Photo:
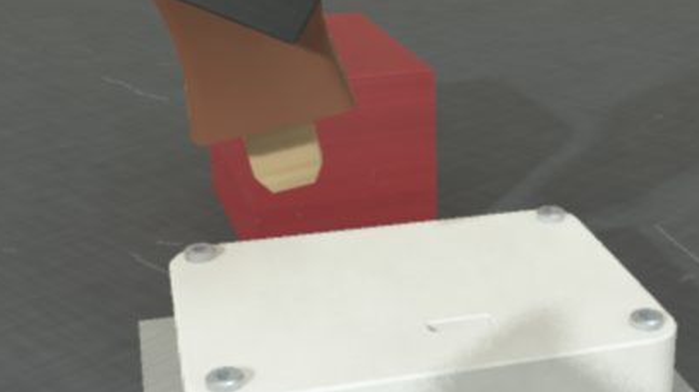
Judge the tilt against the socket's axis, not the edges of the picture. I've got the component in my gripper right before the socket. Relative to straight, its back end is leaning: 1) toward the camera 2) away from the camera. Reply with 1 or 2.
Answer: 1
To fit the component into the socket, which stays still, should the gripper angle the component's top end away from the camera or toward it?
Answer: Angle the top end 16 degrees away from the camera.
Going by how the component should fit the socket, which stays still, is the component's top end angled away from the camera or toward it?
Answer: The top end is angled 16 degrees toward the camera.
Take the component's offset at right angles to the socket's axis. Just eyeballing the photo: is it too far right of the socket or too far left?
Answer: It's too far left.
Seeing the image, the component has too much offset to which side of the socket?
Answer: The left
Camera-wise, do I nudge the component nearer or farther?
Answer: farther
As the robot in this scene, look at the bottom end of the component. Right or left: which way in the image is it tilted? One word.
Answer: right
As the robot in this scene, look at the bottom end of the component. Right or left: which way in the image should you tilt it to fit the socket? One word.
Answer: left
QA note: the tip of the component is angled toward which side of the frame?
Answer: Right
